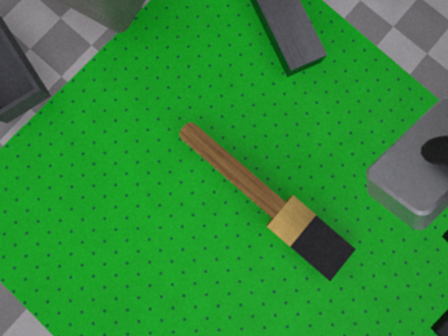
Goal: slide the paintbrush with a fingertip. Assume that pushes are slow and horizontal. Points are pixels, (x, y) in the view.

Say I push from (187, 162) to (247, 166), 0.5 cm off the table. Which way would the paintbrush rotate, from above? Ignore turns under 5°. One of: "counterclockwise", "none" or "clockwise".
clockwise

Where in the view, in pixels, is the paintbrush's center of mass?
(273, 205)

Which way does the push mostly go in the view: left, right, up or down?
right
